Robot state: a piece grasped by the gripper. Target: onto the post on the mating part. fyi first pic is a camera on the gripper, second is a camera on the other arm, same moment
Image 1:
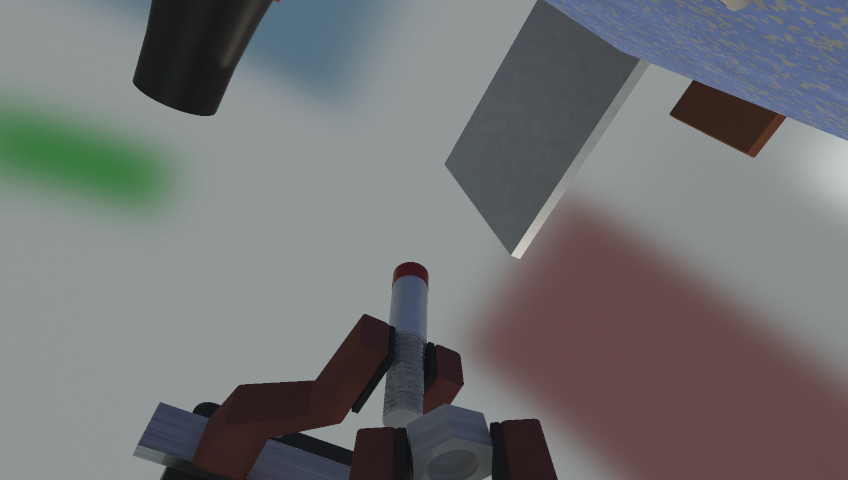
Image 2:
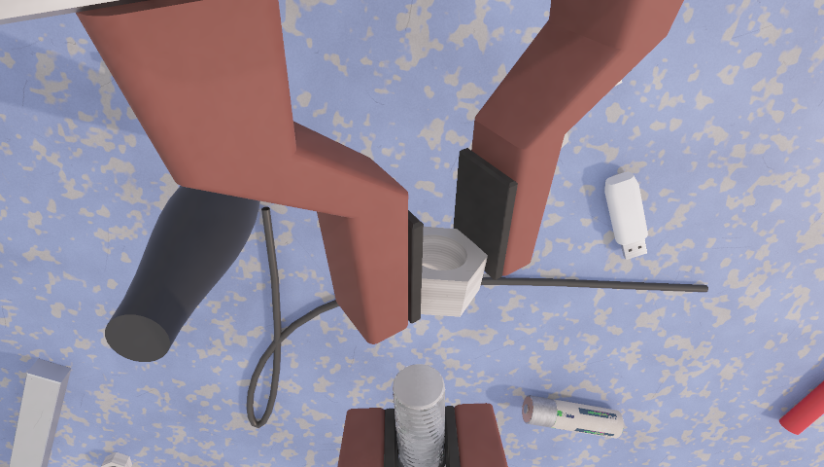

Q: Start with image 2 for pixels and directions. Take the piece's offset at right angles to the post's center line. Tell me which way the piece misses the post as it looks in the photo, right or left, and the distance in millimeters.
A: Right, 3 millimeters
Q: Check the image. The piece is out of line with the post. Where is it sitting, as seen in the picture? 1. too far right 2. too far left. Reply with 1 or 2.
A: 1
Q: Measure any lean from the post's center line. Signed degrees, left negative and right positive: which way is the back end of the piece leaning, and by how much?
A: +8°
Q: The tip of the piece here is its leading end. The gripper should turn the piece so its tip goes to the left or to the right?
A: So the tip goes to the right.
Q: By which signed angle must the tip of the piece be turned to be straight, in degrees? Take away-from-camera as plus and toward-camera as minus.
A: +6°
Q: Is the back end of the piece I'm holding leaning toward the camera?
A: No.
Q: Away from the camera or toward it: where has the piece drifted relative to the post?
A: Away from it
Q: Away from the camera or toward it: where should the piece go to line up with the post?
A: Toward it
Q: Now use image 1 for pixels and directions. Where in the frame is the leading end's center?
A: (445, 431)
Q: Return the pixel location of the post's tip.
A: (402, 421)
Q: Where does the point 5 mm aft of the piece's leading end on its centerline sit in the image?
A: (449, 452)
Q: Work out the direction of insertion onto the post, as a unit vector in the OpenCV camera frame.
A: [0.02, -0.55, 0.84]
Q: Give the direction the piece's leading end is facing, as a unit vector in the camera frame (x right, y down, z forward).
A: [-0.16, -0.54, 0.83]
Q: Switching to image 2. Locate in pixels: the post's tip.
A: (418, 384)
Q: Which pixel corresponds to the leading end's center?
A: (431, 287)
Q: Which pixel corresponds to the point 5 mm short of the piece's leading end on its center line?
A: (435, 266)
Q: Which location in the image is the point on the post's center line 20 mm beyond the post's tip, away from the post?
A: (415, 312)
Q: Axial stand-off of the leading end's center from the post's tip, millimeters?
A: 11 mm
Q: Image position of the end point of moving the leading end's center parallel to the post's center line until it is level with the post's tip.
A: (432, 324)
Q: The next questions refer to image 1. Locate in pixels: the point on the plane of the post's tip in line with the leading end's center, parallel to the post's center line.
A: (444, 391)
